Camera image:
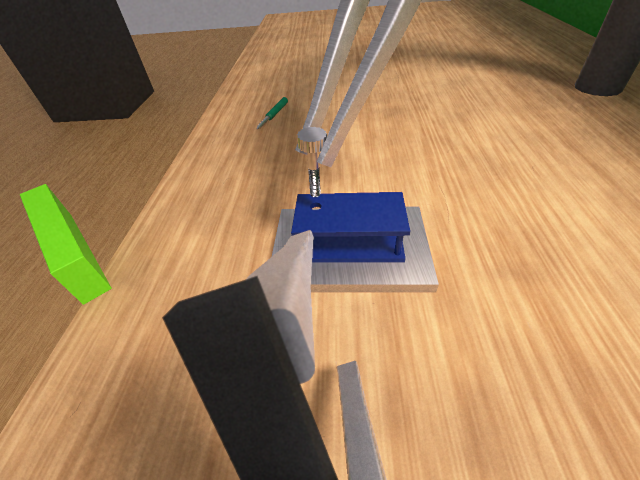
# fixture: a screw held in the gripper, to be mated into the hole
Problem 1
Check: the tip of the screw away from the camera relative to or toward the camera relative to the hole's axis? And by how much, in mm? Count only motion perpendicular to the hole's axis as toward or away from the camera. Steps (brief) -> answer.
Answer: Tip at (315, 194), hole at (315, 206)
Gap along the axis ≈ 12.0 mm
Pushed straight in, it lands at (316, 206)
Its miss has a component of 0.4 px toward the camera
Scale that way ≈ 0.82 px/mm
Offset = 0.4 / 0.82 = 0.5 mm
Answer: 0.5 mm toward
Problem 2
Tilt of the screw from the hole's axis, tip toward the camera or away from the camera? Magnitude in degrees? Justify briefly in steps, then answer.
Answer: If it were straight, the screw would be seen about 53° from end-on
It's seen about 51° from end-on
Its tail end leans 53 - 51 = 2° toward the camera, so its tip points away from the camera
Answer: 2 degrees away
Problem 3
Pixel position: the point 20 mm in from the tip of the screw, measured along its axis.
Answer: (314, 172)
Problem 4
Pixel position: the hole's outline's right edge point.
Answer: (321, 205)
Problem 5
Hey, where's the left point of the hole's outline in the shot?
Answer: (310, 206)
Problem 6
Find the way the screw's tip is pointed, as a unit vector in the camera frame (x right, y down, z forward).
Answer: [0.04, 0.68, 0.74]
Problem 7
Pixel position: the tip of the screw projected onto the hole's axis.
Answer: (314, 194)
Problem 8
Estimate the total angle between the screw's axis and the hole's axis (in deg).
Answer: 3
